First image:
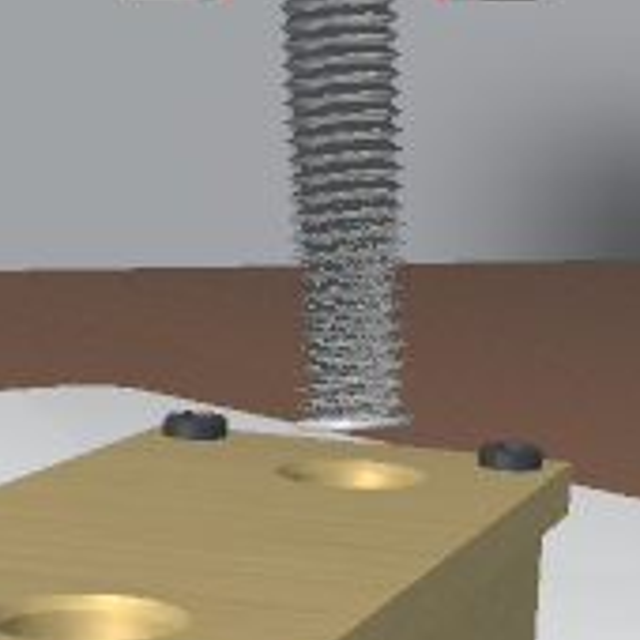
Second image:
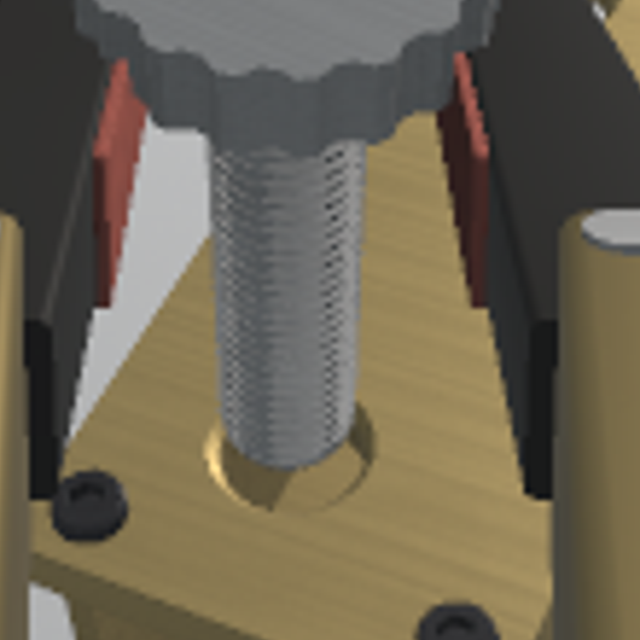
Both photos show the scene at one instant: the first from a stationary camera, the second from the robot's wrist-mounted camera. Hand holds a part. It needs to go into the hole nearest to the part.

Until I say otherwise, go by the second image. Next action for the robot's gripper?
Tilt the part's tail end 3° to the left and 9° away from the viewer, pivoting on its lower end. Then guide it straight in.
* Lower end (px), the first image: x=354, y=428
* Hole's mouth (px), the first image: x=351, y=473
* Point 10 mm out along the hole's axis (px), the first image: x=357, y=375
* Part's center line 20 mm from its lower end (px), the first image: x=347, y=229
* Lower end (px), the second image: x=287, y=413
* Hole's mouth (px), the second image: x=291, y=445
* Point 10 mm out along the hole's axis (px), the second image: x=283, y=374
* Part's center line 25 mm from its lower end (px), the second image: x=287, y=253
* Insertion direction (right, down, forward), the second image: [0.07, 0.74, 0.67]
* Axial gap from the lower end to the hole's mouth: 4.6 mm
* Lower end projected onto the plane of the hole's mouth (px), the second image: x=291, y=445
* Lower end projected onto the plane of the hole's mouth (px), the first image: x=351, y=473
